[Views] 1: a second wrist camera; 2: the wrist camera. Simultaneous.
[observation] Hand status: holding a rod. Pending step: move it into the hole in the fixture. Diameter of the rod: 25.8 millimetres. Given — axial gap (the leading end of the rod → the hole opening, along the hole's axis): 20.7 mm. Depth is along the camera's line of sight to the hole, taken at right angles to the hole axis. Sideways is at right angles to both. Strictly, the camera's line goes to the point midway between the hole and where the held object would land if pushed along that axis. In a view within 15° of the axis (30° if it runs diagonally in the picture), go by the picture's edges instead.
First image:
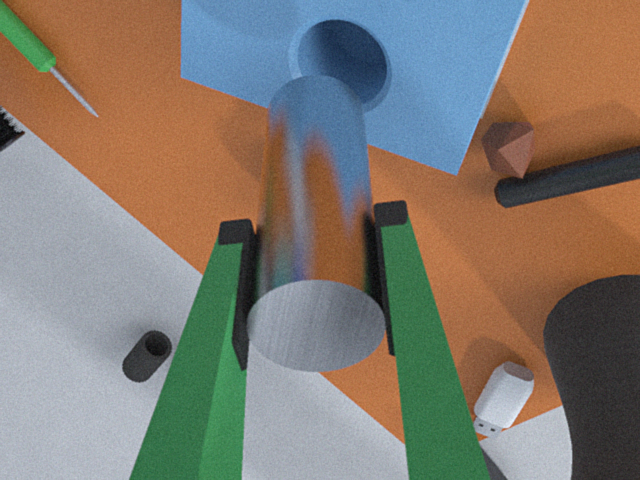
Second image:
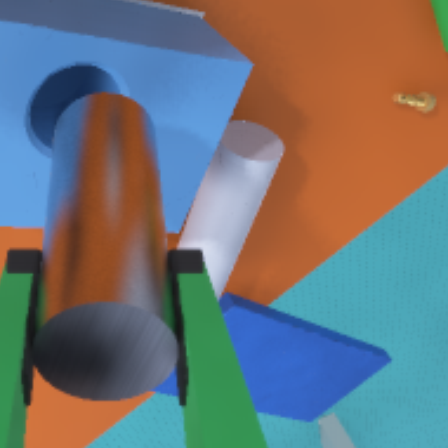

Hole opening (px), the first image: (339, 68)
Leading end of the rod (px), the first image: (315, 118)
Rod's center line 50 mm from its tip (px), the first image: (315, 245)
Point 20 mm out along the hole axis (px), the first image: (314, 104)
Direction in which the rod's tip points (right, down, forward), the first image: [0.00, -0.66, 0.75]
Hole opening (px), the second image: (78, 113)
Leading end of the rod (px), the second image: (105, 139)
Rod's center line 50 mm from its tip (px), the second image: (105, 268)
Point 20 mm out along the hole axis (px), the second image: (104, 151)
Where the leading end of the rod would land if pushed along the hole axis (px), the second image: (78, 100)
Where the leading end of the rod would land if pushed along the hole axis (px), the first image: (340, 81)
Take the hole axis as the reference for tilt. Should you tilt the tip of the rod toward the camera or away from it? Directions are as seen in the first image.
toward
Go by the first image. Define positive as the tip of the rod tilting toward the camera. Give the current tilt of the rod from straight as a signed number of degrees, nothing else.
-11.6
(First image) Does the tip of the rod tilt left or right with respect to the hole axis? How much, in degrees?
Left, 17.2 deg
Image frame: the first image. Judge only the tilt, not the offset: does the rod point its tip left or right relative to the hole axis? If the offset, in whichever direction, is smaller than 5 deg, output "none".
Left
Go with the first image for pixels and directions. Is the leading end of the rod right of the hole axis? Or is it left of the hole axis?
Right
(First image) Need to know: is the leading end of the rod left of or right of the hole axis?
Right
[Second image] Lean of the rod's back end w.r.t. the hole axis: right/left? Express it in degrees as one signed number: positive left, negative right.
17.1
